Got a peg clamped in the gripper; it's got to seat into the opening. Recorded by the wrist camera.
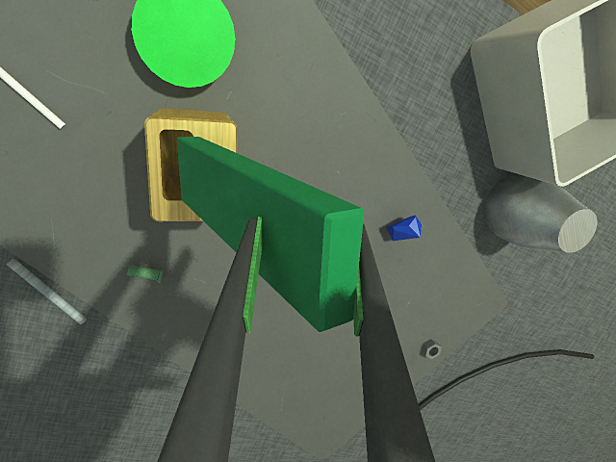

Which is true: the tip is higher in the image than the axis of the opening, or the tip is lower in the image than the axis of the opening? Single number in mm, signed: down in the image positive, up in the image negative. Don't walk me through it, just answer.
0.5
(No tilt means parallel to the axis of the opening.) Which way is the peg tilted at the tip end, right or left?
Left
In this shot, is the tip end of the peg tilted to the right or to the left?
It's tilted to the left.
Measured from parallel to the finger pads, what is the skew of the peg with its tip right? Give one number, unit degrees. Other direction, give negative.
-33
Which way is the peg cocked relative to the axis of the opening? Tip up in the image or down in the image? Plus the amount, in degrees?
1 deg up
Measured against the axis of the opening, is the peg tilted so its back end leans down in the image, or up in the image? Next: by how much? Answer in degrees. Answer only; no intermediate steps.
1 deg down
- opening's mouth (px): x=177, y=166
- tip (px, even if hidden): x=190, y=169
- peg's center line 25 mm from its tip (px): x=206, y=180
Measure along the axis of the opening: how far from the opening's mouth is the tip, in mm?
Can't tell exactly when looking along the axis: roughly 0 to 18 mm. A look from the side would help.
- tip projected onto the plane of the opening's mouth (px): x=190, y=166
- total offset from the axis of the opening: 6.4 mm
